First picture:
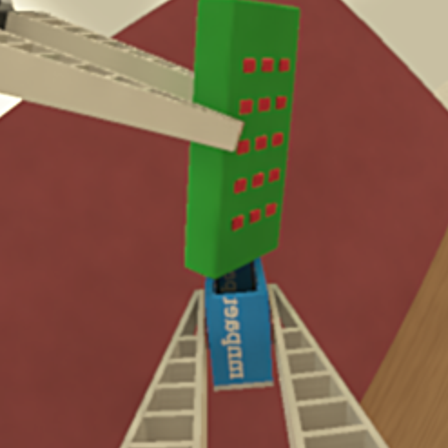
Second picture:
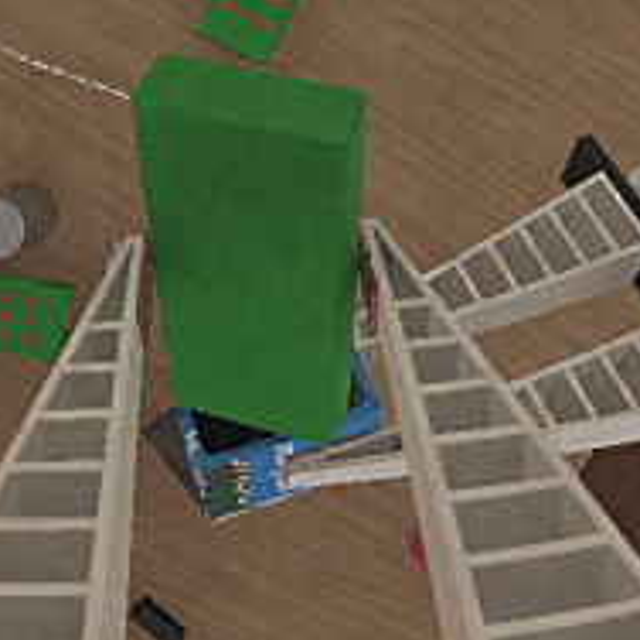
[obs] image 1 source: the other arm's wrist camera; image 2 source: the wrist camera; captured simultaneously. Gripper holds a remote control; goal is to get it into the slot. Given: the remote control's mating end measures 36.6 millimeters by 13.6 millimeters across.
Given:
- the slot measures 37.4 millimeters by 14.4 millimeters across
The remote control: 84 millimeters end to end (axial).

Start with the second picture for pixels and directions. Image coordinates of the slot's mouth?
[277, 403]

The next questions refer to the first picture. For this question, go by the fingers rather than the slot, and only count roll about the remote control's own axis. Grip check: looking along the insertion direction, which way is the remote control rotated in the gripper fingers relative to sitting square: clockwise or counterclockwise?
Clockwise

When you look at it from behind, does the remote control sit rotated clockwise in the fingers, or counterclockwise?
clockwise

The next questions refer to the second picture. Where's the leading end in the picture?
[260, 402]

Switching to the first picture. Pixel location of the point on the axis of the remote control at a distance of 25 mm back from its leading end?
[239, 187]

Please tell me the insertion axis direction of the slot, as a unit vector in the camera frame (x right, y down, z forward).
[0.08, 0.97, 0.25]

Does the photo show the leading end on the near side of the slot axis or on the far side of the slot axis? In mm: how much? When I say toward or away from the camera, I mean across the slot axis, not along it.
Far side, 3.8 mm

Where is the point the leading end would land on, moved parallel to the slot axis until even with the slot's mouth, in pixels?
[234, 265]

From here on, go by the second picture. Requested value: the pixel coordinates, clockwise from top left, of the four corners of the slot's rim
[185, 403], [343, 349], [368, 401], [206, 459]

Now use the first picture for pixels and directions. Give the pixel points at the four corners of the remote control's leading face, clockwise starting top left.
[184, 267], [249, 238], [277, 248], [213, 280]

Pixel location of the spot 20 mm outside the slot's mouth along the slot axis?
[229, 212]

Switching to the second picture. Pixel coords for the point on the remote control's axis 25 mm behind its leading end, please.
[257, 330]

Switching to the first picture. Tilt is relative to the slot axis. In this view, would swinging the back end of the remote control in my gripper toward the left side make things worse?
No

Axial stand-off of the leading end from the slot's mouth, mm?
3.1 mm

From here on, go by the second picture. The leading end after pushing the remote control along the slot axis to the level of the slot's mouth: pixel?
[260, 408]

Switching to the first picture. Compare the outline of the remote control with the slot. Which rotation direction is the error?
Clockwise

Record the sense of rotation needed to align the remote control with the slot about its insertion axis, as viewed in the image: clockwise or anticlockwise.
anticlockwise

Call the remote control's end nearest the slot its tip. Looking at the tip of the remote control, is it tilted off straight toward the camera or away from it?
Away

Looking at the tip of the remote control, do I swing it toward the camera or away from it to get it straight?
Toward

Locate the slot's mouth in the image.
[234, 270]

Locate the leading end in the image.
[233, 257]

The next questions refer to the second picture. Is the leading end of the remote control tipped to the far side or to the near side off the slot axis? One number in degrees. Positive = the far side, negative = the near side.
-9
